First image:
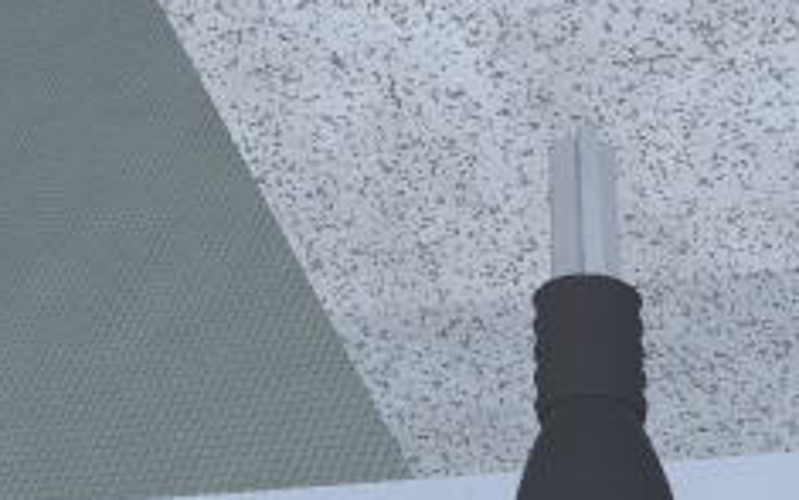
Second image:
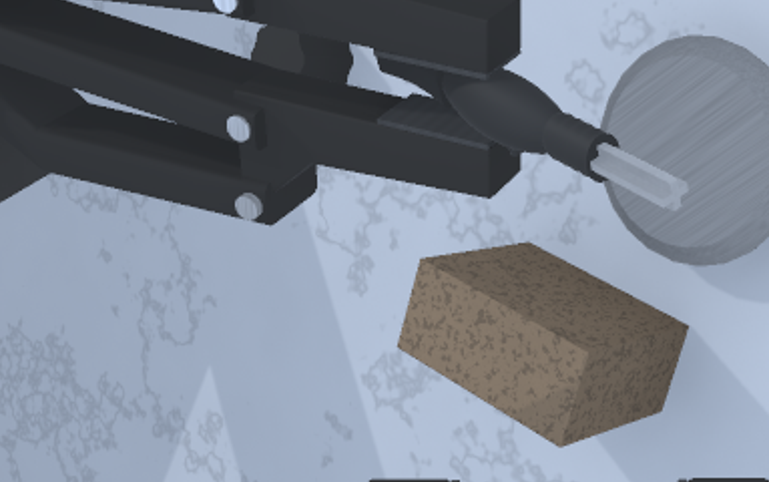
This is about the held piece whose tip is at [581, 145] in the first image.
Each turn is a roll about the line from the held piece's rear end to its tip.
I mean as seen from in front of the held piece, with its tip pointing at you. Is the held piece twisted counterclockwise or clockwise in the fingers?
counterclockwise

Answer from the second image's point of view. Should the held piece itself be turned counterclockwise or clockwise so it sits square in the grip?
clockwise
